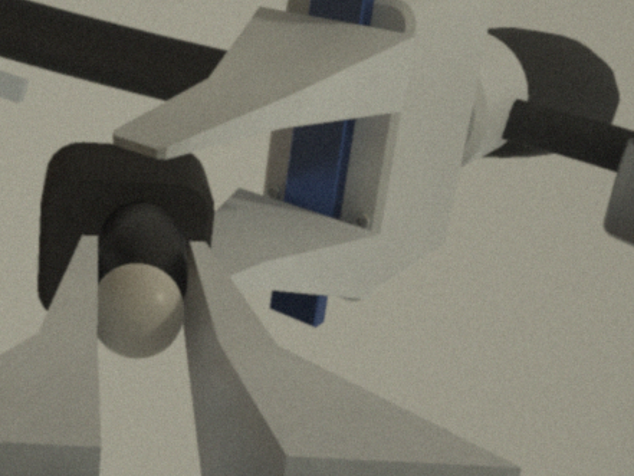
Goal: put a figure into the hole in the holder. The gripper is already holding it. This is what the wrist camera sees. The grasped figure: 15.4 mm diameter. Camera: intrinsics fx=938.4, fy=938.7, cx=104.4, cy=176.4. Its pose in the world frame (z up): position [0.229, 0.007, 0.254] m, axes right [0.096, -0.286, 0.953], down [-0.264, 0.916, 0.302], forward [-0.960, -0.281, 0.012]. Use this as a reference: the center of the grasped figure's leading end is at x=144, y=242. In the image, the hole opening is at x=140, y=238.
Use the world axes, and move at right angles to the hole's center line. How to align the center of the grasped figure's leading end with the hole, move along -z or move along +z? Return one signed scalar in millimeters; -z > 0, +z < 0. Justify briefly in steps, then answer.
Move right ≈ -0.6 mm, along [0.15, -0.36, 0.92]
Move to the far side ≈ 2.8 mm, along [-0.57, 0.73, 0.38]
z: -0.6 × 0.92 + 2.8 × 0.38 = 0.5 mm
So: -0.5
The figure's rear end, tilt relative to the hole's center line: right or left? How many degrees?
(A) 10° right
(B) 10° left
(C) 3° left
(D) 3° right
C
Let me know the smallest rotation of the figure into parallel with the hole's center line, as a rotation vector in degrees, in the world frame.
[3, -6, 7]
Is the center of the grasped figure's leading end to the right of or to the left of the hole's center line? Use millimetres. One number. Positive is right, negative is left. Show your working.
Leading end at x=144, y=242, hole at x=140, y=238
Gap along the axis ≈ 8.3 mm
Pushed straight in, it lands at x=142, y=225
Its miss has a component of 3.3 px right
Scale that way ≈ 5.13 px/mm
Offset = 3.3 / 5.13 = 0.6 mm
So: 0.6
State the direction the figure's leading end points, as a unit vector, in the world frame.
[-0.88, -0.47, 0.02]
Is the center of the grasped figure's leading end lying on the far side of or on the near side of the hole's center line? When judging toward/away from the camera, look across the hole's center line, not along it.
near side
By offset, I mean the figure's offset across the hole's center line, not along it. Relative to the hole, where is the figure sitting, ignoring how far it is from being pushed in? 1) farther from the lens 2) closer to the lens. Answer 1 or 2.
2
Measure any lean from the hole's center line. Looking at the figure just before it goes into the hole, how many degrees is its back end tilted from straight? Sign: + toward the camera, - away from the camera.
+9°
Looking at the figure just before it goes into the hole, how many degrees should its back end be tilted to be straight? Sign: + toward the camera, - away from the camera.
-9°
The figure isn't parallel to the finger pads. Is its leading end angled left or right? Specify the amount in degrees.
right, 4°
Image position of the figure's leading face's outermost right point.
x=183, y=240
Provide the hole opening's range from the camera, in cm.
18.4 cm
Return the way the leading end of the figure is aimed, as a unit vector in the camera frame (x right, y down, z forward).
[0.07, -0.20, 0.98]
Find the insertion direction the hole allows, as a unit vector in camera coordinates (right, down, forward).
[0.00, -0.34, 0.94]
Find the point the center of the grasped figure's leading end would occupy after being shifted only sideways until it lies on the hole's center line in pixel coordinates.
x=142, y=256
